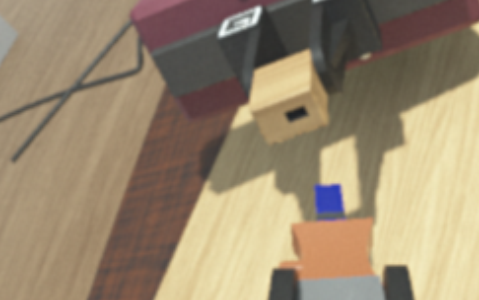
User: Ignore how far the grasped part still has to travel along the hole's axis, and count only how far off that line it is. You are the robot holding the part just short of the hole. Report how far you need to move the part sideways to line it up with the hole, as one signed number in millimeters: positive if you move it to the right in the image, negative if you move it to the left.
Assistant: -7.5 mm
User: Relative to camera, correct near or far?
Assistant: Far
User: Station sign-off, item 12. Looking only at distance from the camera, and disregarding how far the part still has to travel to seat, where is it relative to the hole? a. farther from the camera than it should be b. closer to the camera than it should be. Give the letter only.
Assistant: b
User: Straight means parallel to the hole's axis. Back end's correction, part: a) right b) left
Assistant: b
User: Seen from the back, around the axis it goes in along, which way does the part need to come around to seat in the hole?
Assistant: Counterclockwise
